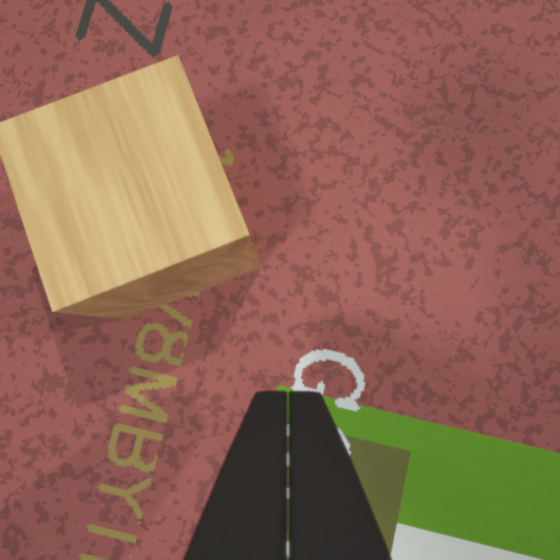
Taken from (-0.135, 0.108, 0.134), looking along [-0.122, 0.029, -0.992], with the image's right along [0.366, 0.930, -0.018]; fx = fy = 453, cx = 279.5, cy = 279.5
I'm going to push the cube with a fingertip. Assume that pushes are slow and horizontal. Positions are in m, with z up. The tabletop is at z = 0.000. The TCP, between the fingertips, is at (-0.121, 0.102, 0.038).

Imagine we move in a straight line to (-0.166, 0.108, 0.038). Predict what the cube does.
It slides, and turns counterclockwise by about 20° (seen from above).
